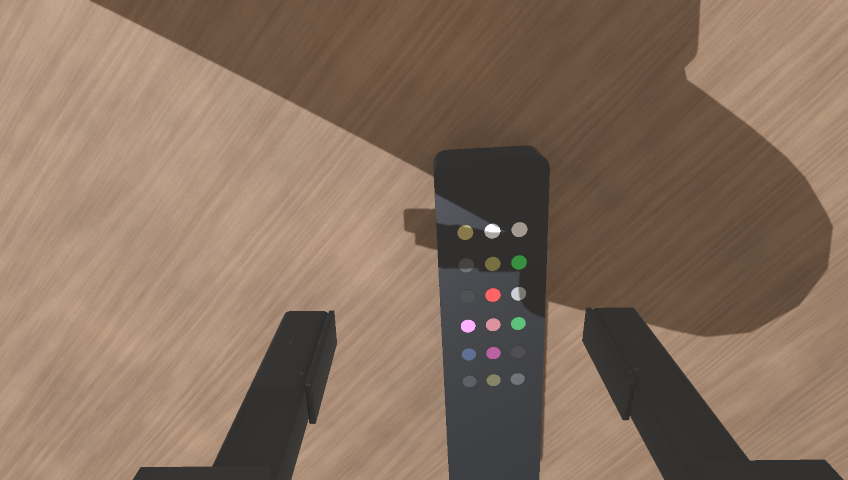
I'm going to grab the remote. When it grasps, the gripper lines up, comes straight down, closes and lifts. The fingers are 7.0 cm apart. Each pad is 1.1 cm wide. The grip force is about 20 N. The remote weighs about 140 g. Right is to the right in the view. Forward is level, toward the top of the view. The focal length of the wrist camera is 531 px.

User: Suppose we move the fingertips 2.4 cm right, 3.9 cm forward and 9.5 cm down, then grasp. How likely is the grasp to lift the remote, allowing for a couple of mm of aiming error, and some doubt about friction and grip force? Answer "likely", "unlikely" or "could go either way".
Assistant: unlikely

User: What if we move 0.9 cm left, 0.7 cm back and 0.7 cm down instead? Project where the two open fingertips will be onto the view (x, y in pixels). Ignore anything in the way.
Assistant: [311, 333] and [544, 331]

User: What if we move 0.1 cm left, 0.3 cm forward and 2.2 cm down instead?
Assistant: [341, 282] and [560, 280]
